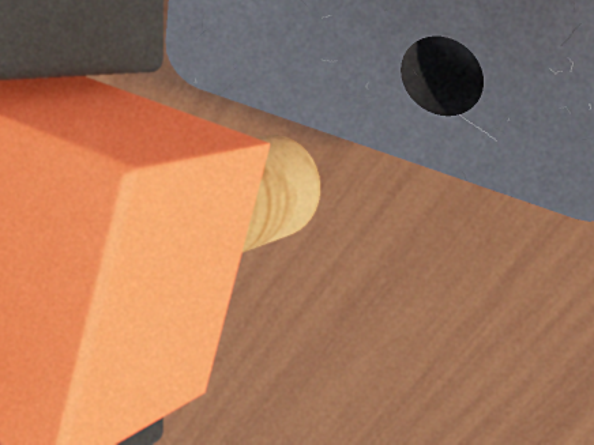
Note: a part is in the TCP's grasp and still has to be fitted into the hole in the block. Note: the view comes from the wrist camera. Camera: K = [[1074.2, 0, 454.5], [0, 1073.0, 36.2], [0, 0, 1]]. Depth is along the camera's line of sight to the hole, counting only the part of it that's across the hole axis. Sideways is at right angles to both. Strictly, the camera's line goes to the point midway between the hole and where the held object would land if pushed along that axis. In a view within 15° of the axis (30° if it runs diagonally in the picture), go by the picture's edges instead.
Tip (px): (274, 185)
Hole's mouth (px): (441, 76)
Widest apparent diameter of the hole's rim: 88 px
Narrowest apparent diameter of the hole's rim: 75 px
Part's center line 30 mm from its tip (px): (52, 245)
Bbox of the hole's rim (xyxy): [400, 36, 483, 116]
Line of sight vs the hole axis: 31 degrees
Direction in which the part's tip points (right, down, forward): [0.32, 0.00, 0.95]
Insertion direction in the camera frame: [0.31, -0.37, 0.87]
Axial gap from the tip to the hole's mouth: 26.3 mm
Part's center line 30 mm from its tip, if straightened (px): (71, 405)
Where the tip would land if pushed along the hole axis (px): (379, 70)
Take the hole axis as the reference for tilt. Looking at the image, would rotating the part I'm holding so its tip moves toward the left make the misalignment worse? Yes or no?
No
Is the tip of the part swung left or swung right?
It's swung right.
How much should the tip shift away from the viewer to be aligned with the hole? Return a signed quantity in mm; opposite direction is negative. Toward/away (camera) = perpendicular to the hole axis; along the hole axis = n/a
-4.7
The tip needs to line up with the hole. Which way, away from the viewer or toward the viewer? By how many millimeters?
Toward, 4.7 mm
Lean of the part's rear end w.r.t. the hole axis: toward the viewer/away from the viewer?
Toward
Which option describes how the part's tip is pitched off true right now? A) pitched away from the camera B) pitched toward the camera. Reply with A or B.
A
